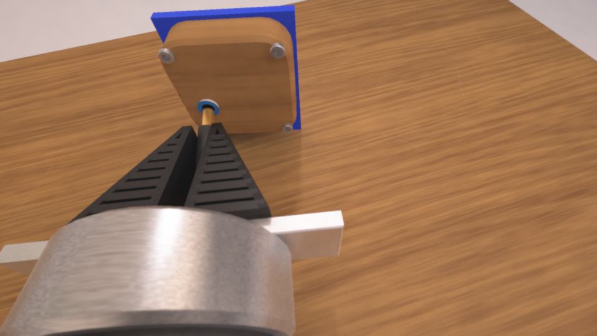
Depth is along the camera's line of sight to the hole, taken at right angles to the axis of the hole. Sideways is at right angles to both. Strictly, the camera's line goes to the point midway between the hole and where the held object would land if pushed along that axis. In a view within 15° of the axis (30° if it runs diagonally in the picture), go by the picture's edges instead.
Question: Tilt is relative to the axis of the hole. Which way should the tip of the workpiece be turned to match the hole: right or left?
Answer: Right
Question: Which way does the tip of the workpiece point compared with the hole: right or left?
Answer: Left
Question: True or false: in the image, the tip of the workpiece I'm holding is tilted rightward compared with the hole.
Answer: False
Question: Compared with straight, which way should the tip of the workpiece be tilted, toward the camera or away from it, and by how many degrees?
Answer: Away from the camera, 7°
